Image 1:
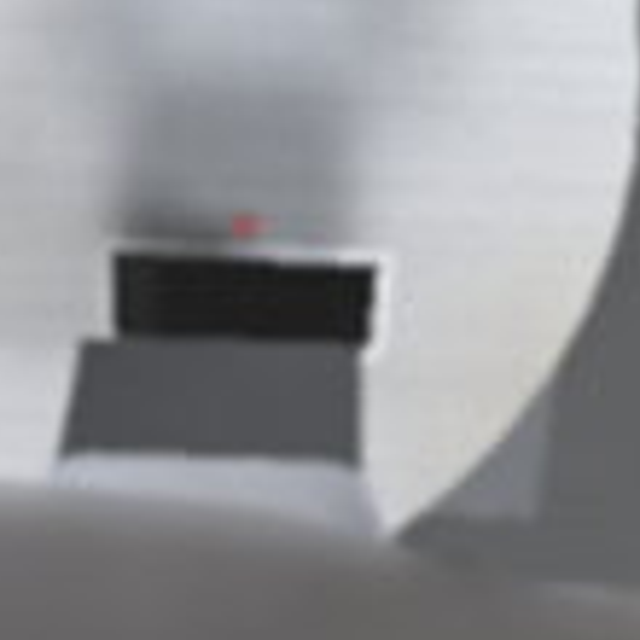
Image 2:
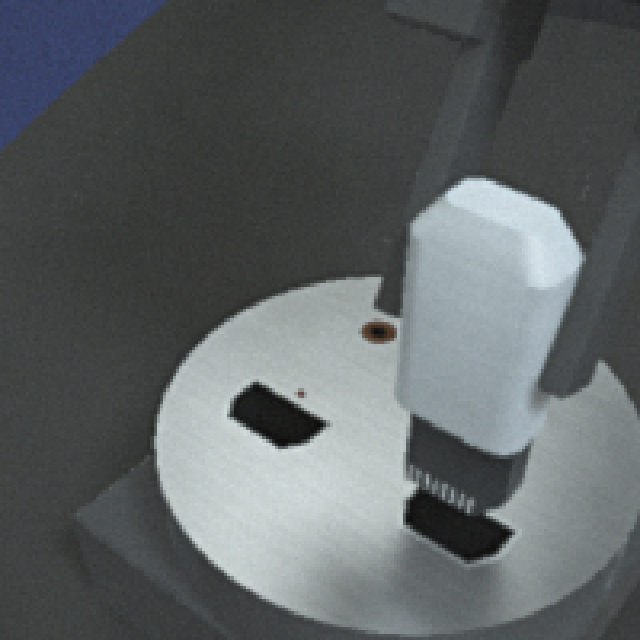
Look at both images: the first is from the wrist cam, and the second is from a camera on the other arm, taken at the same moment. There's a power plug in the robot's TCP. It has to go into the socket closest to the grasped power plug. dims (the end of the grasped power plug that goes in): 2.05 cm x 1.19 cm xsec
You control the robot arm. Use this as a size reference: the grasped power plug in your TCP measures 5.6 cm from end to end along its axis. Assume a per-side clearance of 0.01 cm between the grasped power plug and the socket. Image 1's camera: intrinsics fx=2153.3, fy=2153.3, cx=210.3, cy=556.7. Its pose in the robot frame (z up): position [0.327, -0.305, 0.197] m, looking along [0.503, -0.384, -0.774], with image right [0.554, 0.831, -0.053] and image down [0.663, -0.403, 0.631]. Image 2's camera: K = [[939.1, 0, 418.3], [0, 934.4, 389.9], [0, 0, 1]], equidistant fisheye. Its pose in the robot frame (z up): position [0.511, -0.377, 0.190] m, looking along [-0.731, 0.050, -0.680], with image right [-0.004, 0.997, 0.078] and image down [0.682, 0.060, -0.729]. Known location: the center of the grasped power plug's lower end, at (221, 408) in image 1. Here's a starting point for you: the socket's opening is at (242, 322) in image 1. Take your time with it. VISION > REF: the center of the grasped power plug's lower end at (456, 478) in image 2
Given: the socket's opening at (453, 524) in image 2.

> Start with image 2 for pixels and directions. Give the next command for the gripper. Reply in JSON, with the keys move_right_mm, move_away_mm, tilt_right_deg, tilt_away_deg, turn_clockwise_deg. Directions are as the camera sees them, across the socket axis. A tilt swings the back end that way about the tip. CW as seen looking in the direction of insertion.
{"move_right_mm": 0.9, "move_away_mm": -0.7, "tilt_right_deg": -1, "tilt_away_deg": -2, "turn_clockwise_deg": 1}

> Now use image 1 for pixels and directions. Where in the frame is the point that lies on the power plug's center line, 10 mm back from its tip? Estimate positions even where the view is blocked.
(213, 486)

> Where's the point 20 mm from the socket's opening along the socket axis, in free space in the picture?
(231, 475)

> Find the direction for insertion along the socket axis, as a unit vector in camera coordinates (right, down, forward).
[0.05, -0.63, 0.77]

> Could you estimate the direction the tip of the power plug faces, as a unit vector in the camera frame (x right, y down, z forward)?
[0.06, -0.60, 0.80]

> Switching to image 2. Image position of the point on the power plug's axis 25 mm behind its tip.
(475, 371)

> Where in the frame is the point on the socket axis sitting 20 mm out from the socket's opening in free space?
(465, 451)

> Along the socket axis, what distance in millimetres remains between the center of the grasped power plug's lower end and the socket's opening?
12.1 mm

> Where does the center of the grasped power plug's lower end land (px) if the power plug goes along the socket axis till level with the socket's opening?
(449, 520)

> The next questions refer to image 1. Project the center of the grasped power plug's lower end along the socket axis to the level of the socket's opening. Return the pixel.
(228, 318)

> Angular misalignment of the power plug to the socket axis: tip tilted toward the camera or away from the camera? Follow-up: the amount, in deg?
away, 2 deg
